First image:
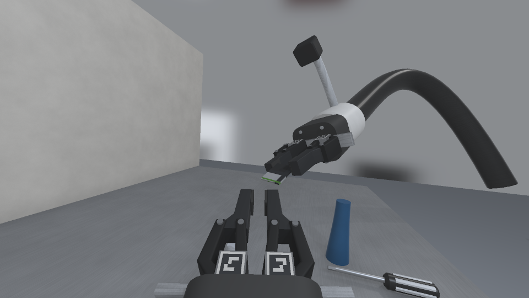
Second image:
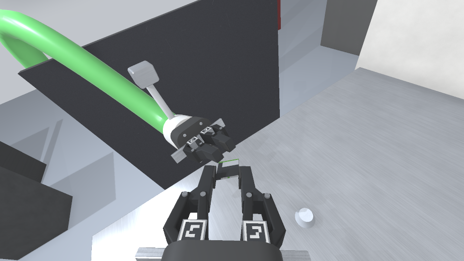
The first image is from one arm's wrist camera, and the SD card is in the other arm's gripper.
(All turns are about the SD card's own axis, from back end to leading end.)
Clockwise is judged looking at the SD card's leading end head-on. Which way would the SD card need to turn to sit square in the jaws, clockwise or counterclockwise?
counterclockwise
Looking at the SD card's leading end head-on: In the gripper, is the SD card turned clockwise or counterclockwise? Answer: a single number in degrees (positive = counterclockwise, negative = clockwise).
-14
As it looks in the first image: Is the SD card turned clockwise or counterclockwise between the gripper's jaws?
clockwise
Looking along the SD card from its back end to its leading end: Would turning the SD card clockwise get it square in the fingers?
yes
